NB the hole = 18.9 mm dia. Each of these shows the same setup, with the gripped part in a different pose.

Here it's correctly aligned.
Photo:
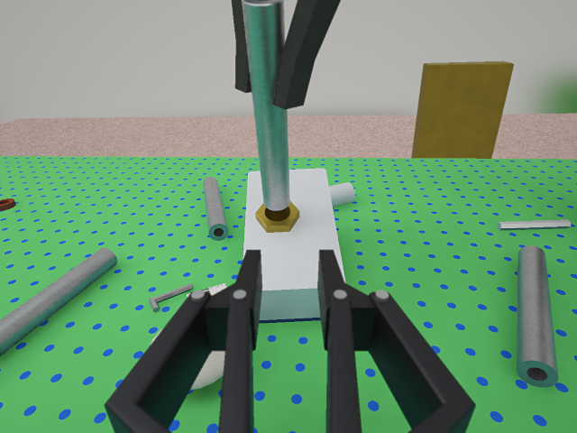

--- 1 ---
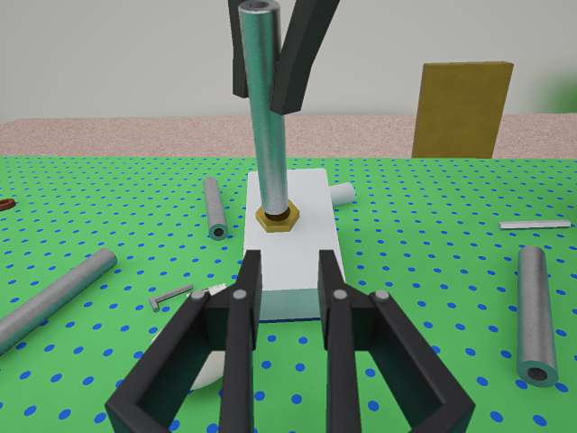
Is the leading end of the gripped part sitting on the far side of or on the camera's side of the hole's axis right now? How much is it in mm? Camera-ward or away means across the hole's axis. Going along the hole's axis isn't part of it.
1 mm to the camera's side
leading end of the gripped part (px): (275, 205)
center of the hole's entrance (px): (277, 211)
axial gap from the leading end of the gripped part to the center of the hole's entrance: 8 mm

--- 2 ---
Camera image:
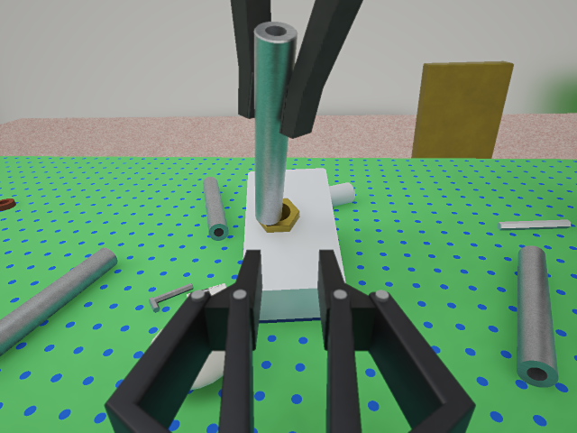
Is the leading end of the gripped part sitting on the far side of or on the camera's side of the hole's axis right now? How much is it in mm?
5 mm to the camera's side
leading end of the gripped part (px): (268, 214)
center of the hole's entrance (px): (277, 211)
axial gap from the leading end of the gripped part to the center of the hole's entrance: 4 mm

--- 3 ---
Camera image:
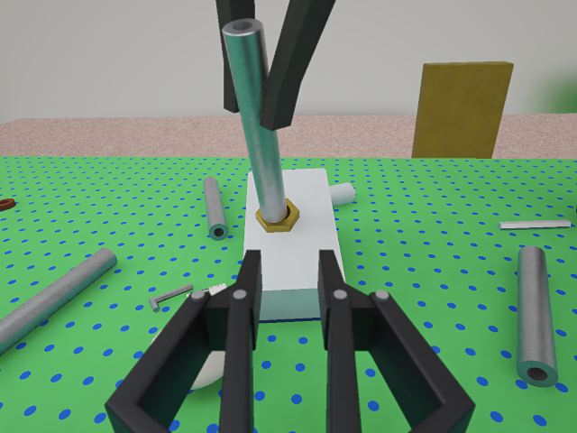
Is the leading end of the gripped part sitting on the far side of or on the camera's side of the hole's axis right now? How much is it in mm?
2 mm to the camera's side
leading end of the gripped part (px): (274, 212)
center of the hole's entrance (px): (277, 211)
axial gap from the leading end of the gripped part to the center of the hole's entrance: 1 mm

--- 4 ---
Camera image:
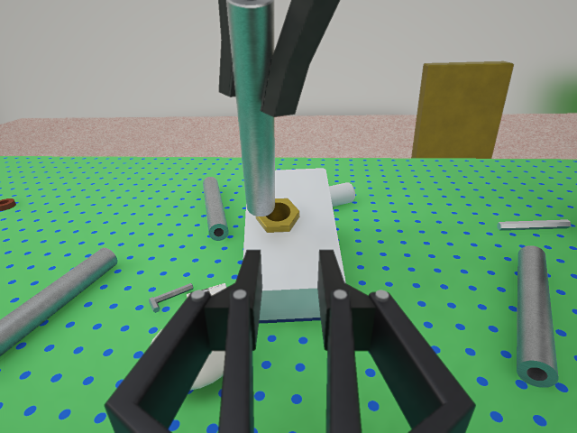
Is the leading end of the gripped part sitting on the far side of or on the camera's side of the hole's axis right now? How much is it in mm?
10 mm to the camera's side
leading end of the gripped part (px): (260, 205)
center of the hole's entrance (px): (277, 211)
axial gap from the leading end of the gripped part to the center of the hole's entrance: 18 mm
